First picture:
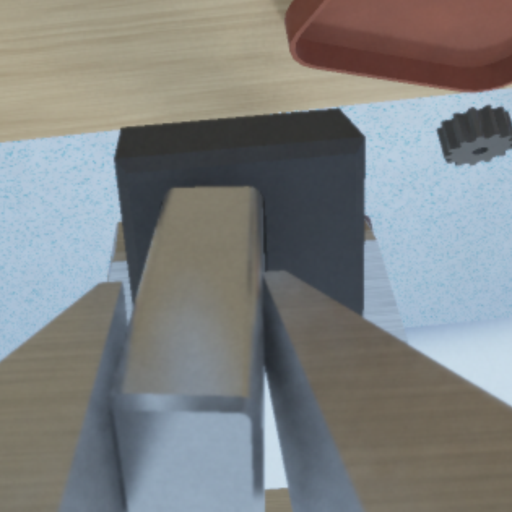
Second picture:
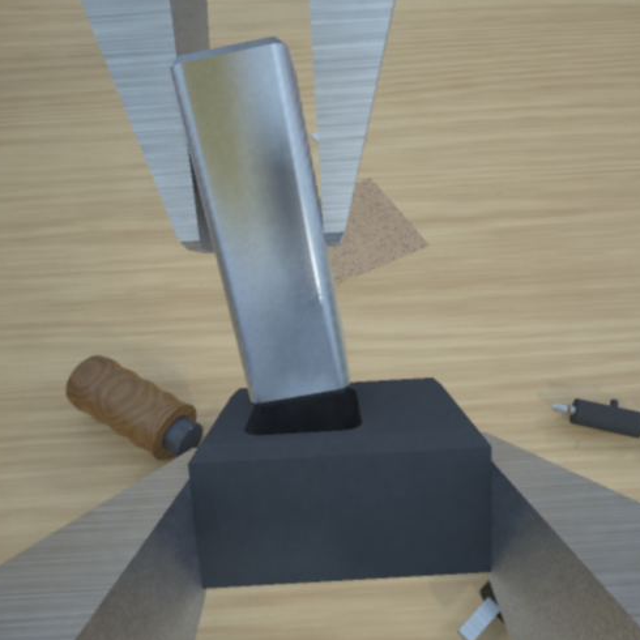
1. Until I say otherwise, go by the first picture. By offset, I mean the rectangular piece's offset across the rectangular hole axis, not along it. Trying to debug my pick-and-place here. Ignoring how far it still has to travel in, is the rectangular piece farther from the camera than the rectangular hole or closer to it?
Closer
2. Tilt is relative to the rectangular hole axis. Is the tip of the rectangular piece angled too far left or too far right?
Too far right
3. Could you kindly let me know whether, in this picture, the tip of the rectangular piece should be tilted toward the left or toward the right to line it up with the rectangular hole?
The tip should be tilted toward the left.
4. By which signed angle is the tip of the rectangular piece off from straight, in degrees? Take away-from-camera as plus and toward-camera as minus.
-4°
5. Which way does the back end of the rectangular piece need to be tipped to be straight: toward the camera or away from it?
The back end needs to be tipped toward the camera.
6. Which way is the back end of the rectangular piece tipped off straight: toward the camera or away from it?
The back end is tipped away from the camera.
